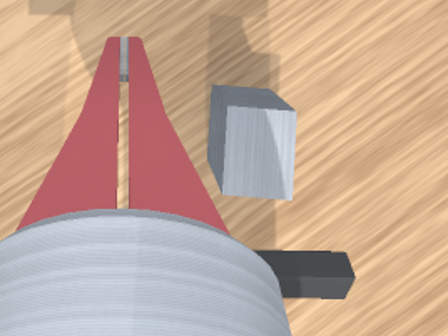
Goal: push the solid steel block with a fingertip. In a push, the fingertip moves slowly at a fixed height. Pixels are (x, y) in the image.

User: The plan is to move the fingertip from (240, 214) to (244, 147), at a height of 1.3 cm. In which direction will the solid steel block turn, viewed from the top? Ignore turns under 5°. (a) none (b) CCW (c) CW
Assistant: a
